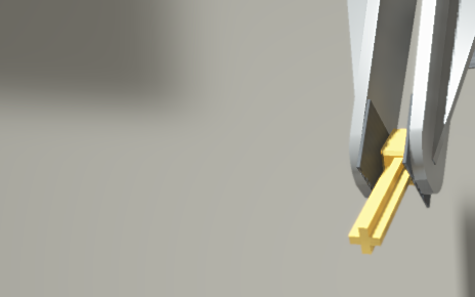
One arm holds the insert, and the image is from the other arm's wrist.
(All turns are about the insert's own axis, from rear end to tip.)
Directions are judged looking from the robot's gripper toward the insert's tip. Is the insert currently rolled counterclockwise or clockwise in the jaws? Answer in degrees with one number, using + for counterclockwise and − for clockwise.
8

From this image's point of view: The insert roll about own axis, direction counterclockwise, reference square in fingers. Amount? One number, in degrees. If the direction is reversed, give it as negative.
-8

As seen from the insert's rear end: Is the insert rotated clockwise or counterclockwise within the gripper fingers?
Counterclockwise

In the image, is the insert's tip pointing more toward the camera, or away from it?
Toward
